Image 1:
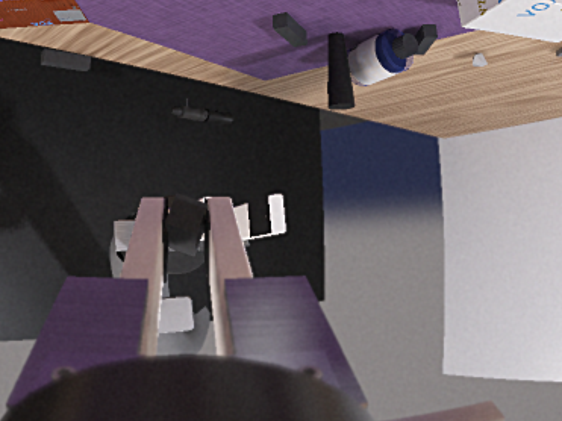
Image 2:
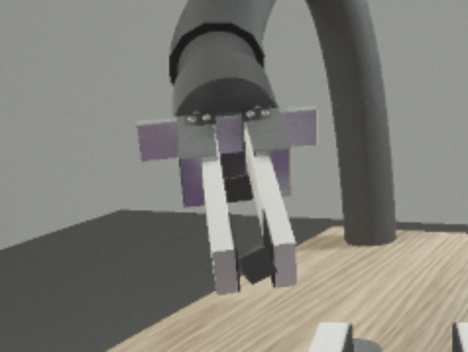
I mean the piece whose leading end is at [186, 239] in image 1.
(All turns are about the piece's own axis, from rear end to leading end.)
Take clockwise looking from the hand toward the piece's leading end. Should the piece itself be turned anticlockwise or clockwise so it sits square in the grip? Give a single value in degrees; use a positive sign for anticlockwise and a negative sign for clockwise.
20
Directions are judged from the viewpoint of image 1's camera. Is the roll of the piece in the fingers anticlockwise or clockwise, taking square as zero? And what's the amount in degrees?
Clockwise, 20 degrees
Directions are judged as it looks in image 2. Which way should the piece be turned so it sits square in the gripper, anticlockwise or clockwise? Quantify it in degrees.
Clockwise, 20 degrees
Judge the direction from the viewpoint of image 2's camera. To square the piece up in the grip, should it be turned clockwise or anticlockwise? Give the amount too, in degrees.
Clockwise, 20 degrees
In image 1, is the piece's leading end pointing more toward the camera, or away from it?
Away
